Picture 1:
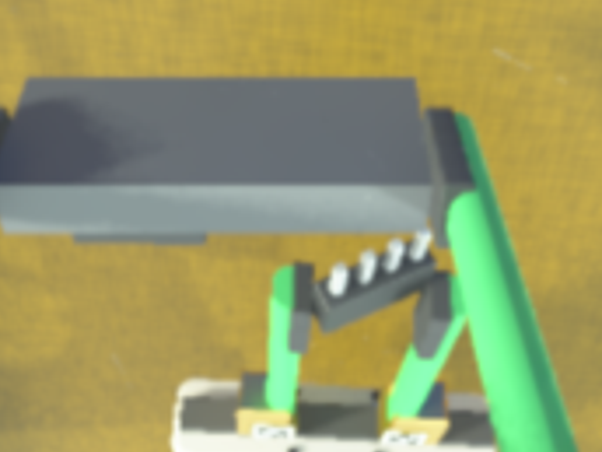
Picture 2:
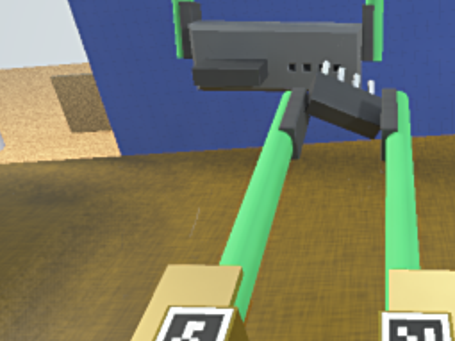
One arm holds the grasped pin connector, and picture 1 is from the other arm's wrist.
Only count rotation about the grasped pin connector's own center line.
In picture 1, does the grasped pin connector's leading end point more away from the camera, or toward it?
Toward

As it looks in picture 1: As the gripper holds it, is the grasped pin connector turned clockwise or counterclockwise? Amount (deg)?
Counterclockwise, 27.5°
